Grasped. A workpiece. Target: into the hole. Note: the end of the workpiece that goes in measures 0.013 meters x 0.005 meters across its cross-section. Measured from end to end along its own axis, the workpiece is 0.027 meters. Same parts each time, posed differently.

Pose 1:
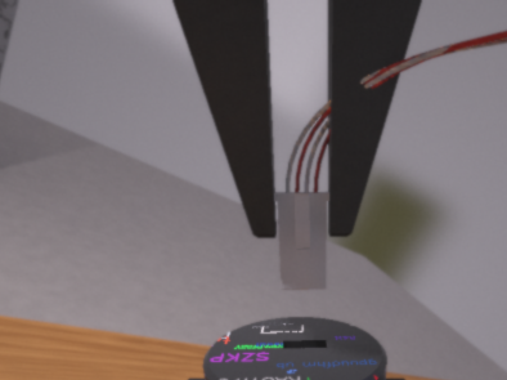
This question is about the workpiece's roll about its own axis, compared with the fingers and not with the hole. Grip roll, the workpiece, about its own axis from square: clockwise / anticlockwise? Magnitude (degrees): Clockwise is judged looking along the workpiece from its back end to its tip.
0 degrees
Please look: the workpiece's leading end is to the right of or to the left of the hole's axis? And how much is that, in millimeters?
0.0 mm
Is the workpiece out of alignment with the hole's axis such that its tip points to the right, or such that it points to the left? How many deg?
0 degrees
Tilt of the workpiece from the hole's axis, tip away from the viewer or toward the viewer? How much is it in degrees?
0 degrees
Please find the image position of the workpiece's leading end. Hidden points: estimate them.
(303, 287)

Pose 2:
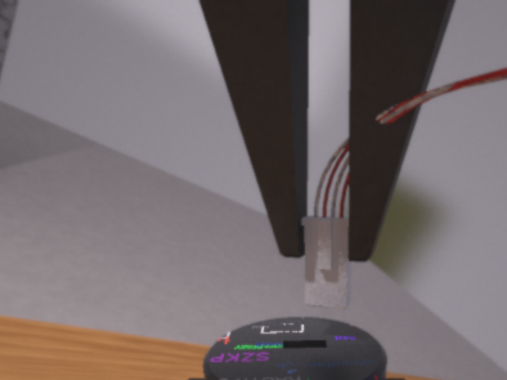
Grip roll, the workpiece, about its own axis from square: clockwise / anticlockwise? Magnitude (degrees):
0 degrees
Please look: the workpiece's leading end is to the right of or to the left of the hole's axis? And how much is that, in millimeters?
7.3 mm right
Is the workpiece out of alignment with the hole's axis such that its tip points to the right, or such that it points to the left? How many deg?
0 degrees
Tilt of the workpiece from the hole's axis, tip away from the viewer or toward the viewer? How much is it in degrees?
0 degrees
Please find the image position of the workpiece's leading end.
(328, 304)

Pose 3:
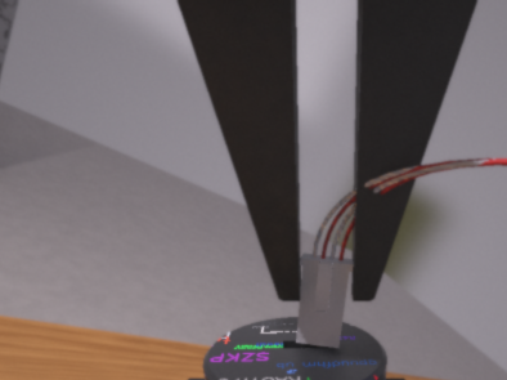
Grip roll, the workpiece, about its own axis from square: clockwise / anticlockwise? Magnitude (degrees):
5 degrees clockwise
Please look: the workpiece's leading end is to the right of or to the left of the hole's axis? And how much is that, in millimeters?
4.1 mm right
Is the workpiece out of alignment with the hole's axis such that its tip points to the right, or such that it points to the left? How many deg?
6 degrees left
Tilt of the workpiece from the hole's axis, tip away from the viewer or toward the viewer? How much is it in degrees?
3 degrees away
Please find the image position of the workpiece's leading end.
(318, 342)

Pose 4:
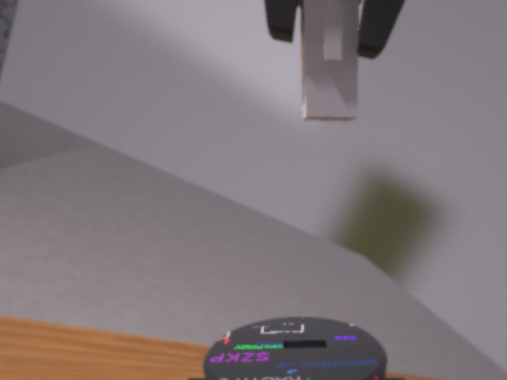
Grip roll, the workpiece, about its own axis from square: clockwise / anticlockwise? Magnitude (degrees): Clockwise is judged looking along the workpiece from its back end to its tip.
9 degrees anticlockwise
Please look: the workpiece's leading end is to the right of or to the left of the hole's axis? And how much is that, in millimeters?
7.5 mm right
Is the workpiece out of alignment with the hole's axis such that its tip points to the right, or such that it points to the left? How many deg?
1 degree right
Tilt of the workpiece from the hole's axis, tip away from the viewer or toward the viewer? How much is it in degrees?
2 degrees toward
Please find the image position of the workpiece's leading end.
(329, 119)

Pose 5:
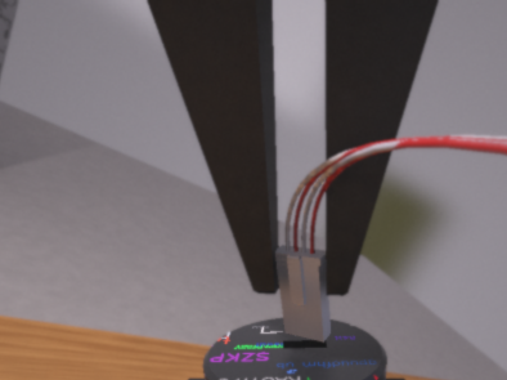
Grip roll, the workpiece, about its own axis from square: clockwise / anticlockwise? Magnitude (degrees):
21 degrees clockwise
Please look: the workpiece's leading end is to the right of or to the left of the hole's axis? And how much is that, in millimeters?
1.1 mm right
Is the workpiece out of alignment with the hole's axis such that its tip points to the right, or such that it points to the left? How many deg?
4 degrees right
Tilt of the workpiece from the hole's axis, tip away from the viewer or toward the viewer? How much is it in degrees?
10 degrees away
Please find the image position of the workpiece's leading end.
(308, 333)

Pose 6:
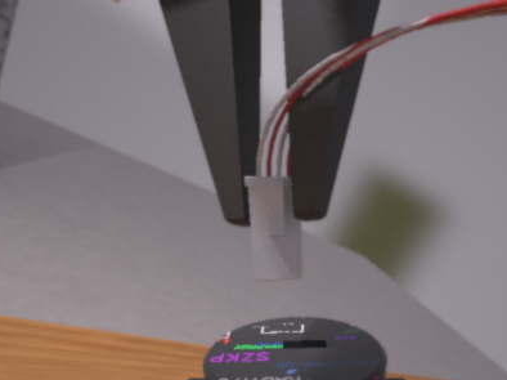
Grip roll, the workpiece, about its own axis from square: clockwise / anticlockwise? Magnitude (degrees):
29 degrees anticlockwise
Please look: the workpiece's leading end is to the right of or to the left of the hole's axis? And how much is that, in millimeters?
7.1 mm left
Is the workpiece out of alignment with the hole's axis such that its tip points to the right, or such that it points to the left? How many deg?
0 degrees
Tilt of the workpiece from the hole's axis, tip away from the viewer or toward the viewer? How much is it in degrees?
0 degrees
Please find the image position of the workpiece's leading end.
(278, 277)
